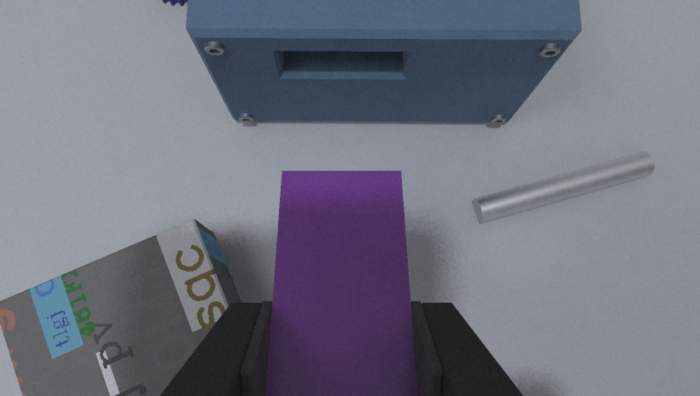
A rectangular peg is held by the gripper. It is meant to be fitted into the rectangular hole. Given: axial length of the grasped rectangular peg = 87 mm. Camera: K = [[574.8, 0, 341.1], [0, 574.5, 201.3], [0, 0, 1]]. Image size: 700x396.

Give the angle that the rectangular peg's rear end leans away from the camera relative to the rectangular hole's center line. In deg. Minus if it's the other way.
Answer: -22
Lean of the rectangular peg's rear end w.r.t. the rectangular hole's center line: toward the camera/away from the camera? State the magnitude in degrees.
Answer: 22° toward
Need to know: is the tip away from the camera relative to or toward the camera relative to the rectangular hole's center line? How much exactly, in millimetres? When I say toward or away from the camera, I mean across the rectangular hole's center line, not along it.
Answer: 4 mm away
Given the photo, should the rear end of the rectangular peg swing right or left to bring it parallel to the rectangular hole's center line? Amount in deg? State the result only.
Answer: 0°
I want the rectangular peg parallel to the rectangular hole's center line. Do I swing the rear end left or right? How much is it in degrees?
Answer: 0°
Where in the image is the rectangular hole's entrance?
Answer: [343, 65]
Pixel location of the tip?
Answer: [341, 183]
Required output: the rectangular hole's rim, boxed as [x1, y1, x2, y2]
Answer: [277, 52, 409, 77]
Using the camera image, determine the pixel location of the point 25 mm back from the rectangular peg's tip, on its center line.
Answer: [341, 273]
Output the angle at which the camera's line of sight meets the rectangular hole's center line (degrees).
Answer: 64
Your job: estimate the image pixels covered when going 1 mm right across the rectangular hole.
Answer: 3.9
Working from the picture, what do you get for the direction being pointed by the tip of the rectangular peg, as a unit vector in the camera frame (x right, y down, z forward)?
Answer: [0.00, -0.83, 0.56]
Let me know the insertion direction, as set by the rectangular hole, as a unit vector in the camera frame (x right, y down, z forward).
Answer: [0.01, -0.98, 0.22]
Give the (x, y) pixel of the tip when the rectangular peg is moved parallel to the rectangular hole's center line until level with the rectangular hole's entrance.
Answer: [342, 73]
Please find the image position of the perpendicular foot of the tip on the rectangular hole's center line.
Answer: [342, 179]
